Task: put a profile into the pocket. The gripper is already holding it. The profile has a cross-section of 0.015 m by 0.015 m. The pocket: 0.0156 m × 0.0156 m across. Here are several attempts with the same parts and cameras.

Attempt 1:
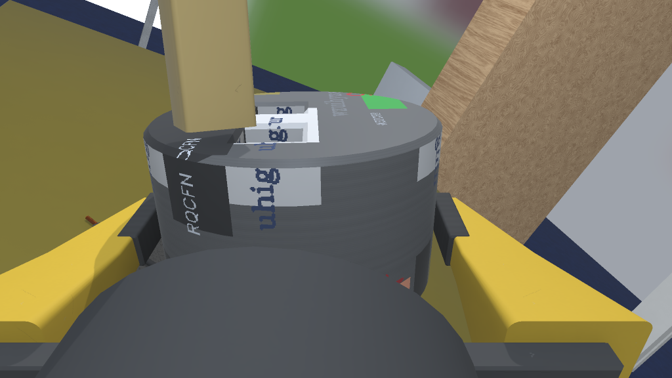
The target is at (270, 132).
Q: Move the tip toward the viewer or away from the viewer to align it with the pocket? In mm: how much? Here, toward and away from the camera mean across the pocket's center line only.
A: 6.3 mm away

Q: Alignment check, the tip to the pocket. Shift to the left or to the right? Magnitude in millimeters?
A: 12.7 mm right

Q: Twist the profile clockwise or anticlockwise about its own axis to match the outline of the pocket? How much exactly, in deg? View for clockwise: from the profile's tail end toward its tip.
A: 27.1° clockwise

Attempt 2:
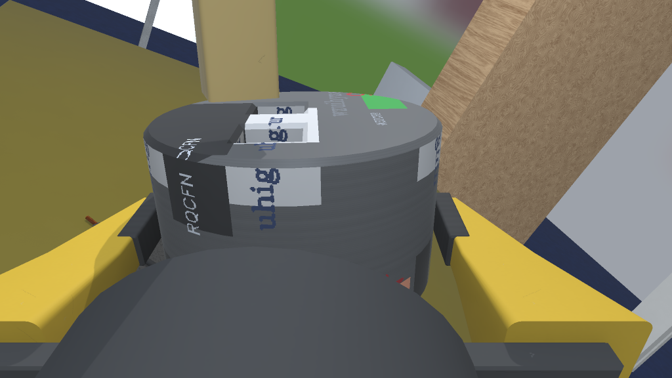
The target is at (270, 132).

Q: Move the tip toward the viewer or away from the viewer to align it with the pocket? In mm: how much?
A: 4.1 mm away

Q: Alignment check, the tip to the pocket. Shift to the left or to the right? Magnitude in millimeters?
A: 6.5 mm right

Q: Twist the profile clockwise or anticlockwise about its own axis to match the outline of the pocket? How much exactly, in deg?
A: 19.1° clockwise
